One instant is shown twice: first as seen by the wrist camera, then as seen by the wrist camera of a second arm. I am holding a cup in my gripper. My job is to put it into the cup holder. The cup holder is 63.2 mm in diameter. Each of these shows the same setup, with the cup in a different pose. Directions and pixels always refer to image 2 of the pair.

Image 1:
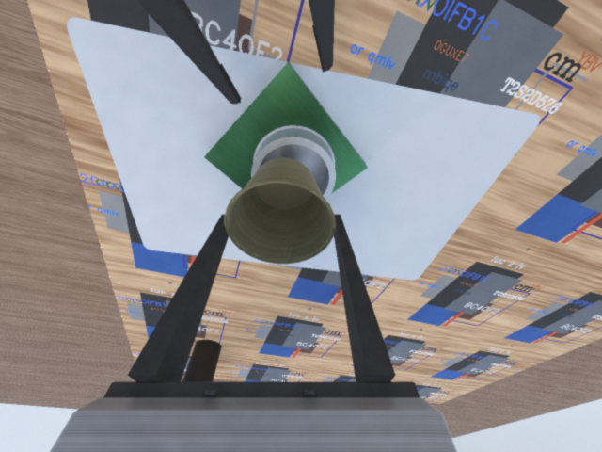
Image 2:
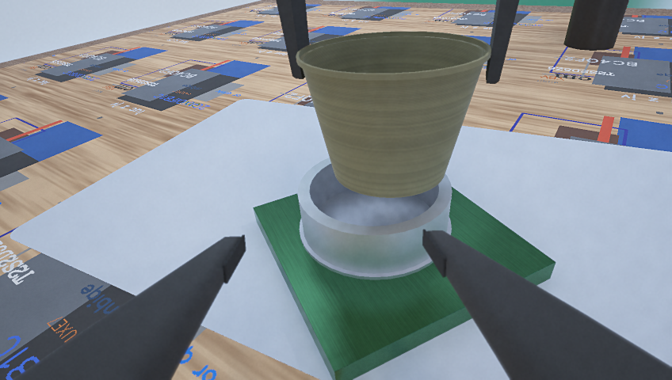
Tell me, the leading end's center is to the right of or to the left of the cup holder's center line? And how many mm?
Right, 7.4 mm

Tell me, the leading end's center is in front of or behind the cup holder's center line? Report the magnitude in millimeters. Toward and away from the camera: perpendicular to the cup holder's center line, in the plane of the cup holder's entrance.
In front, 0.8 mm
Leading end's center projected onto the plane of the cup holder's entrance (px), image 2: x=388, y=185
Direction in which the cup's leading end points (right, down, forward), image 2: [0.06, 0.85, 0.53]

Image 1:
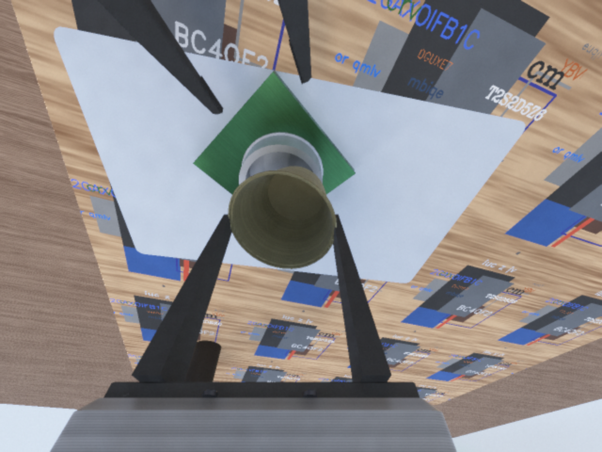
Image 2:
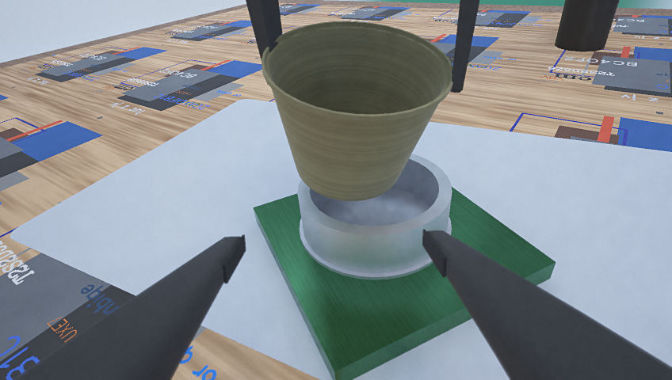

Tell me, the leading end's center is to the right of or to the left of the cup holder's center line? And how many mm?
Left, 11.9 mm

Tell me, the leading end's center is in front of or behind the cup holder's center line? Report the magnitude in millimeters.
Behind, 7.4 mm
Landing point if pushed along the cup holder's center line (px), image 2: x=349, y=177
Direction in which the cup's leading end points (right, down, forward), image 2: [-0.05, 0.69, 0.72]

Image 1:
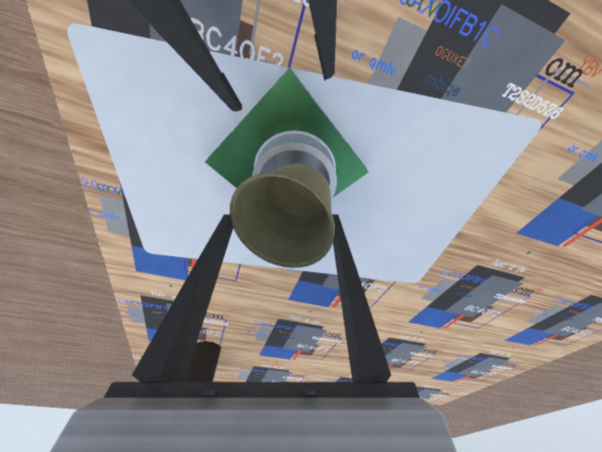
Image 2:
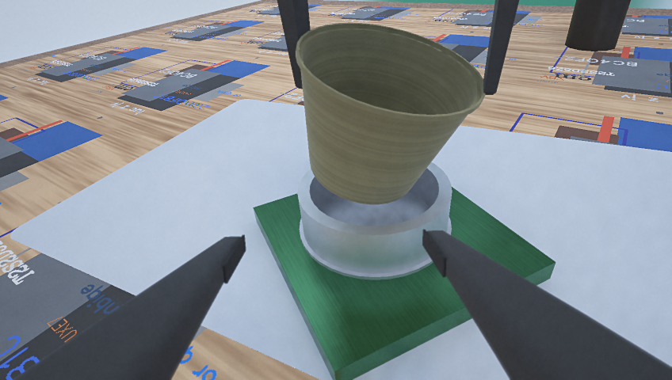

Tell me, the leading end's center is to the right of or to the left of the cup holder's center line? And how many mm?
Left, 5.1 mm

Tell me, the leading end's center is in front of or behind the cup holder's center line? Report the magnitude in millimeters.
Behind, 4.2 mm
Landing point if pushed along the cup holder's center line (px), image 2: x=362, y=180
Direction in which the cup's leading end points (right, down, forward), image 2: [-0.17, 0.71, 0.68]

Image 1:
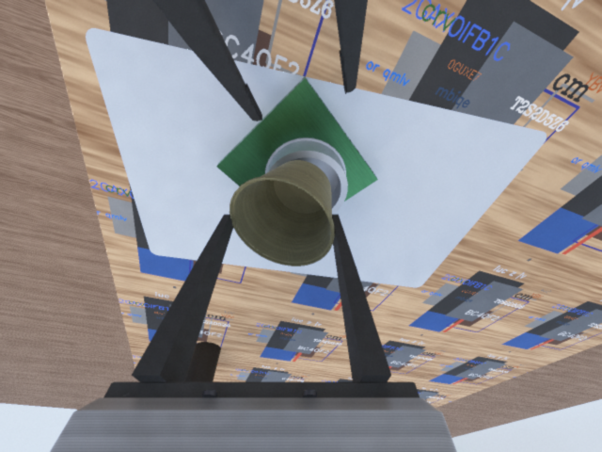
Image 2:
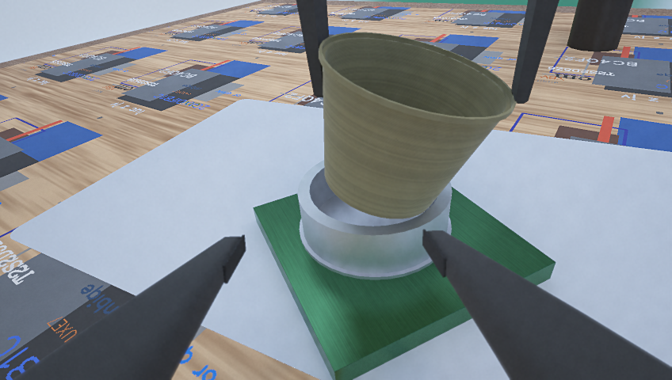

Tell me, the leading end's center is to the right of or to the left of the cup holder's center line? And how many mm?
Right, 2.8 mm

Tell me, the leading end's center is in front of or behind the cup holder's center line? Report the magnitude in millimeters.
In front, 7.1 mm
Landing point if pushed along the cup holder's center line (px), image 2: x=379, y=193
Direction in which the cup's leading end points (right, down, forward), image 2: [-0.20, 0.76, 0.61]
